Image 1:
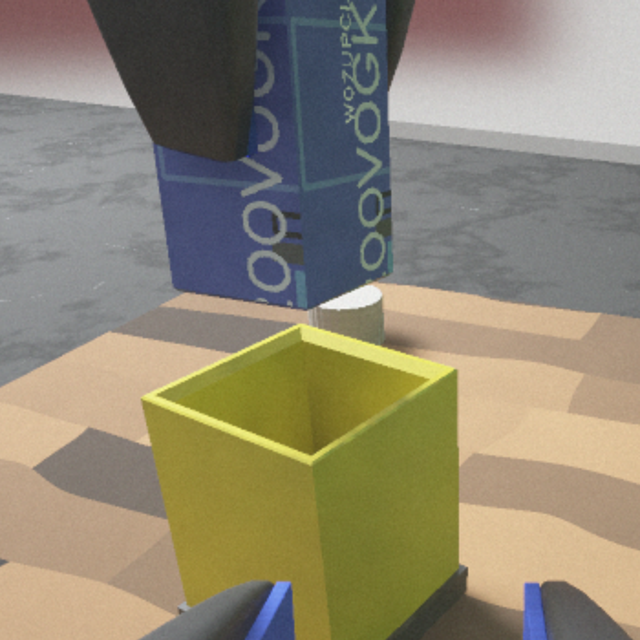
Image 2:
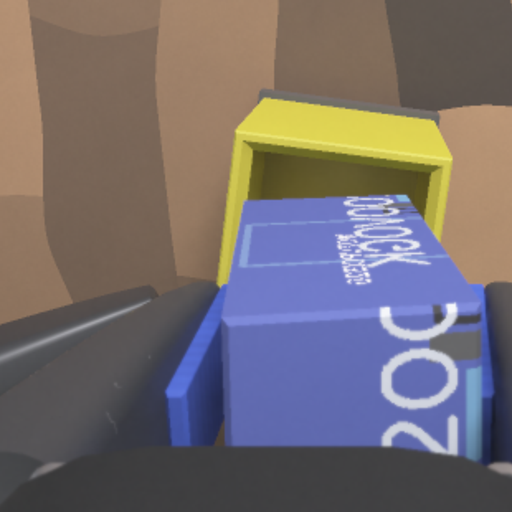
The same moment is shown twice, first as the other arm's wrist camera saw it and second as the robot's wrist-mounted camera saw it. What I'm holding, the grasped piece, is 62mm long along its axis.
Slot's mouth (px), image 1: (305, 381)
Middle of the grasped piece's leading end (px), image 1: (288, 283)
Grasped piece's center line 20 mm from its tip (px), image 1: (278, 167)
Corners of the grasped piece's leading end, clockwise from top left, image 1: (180, 291), (273, 261), (387, 276), (306, 311)
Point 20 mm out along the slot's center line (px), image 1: (294, 281)
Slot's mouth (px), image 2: (330, 250)
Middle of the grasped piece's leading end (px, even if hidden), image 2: (327, 274)
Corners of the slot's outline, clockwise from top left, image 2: (251, 152), (431, 175), (406, 344), (230, 325)
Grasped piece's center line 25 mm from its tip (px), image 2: (336, 322)
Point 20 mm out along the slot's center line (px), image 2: (326, 283)
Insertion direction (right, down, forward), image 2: [-0.08, -0.14, 0.99]
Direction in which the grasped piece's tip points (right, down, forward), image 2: [-0.17, -0.10, 0.98]
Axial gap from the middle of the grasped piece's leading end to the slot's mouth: 19.4 mm
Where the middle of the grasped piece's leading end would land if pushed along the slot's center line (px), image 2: (331, 243)
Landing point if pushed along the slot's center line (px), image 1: (299, 380)

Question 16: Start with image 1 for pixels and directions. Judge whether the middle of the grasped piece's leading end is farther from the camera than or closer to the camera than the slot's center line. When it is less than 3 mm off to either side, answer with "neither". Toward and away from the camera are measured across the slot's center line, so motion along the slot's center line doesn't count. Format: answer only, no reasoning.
neither

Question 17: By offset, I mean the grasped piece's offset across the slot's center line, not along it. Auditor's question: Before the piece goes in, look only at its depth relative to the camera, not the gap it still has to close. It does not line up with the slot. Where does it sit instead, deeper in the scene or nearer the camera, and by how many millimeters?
Deeper in the scene, 1.0 mm

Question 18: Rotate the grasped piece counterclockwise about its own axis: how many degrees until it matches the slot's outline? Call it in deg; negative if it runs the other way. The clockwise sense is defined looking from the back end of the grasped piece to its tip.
-8

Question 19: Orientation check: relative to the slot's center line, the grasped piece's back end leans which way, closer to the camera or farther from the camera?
Farther

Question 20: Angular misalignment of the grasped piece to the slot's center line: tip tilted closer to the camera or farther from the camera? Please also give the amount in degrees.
5° closer

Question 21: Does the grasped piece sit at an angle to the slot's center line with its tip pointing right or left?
Left

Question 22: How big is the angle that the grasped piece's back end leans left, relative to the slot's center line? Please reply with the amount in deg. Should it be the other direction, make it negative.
-2

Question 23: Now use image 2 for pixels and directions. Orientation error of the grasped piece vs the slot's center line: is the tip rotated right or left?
Left

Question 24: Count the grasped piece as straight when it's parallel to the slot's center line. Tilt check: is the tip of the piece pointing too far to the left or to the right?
left
